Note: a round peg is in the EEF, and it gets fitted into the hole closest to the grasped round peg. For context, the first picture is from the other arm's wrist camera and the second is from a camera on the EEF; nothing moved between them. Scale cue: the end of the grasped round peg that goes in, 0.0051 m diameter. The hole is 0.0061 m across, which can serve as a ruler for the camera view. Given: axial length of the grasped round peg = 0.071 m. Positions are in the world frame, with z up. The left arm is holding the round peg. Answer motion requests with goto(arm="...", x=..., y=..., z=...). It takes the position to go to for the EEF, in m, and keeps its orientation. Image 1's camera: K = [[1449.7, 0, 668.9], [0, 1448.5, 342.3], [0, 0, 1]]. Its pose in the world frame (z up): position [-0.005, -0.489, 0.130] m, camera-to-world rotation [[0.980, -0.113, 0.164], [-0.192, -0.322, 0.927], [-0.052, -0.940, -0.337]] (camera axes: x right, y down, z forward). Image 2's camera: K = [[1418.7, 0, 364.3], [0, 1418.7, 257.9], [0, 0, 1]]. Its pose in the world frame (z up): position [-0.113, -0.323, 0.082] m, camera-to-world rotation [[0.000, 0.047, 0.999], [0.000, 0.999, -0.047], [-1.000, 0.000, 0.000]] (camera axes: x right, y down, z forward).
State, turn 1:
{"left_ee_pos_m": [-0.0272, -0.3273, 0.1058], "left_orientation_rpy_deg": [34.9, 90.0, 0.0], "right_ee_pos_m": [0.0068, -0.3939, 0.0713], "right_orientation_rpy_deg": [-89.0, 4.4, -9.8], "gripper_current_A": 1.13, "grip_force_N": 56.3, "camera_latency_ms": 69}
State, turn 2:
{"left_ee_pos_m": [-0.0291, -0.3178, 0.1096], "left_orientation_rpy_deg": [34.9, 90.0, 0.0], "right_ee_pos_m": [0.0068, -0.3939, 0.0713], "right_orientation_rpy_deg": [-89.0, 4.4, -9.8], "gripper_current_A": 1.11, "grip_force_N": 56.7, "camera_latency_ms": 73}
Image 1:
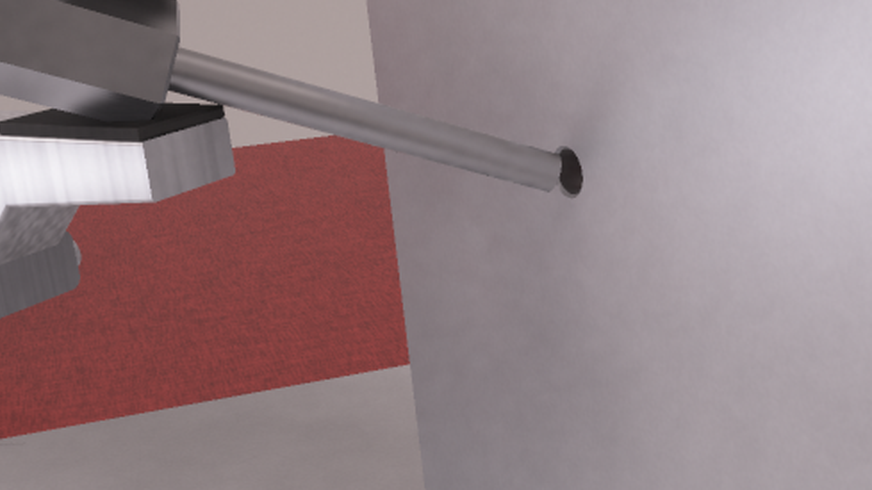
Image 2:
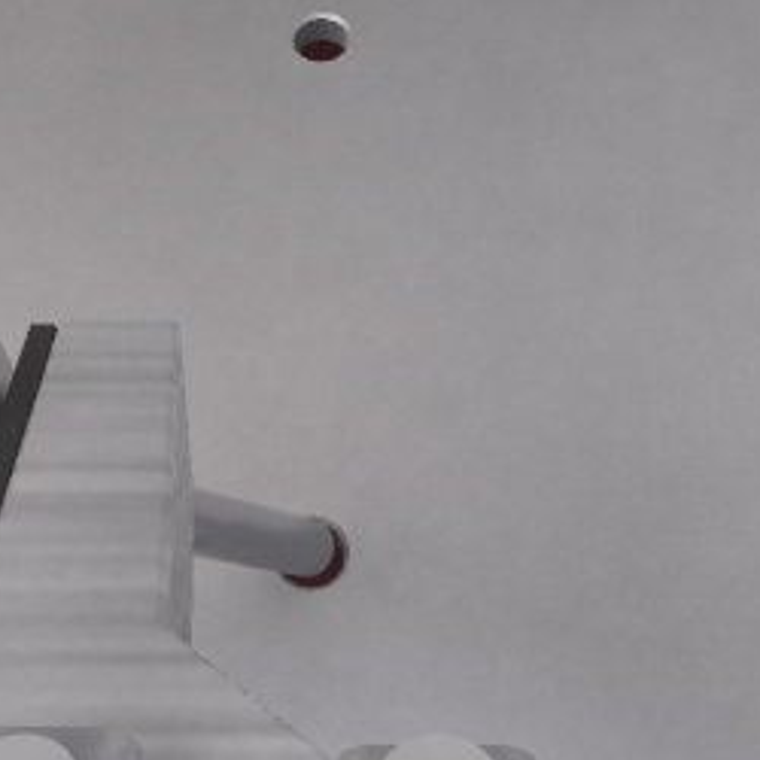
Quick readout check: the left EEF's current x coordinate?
-0.0291
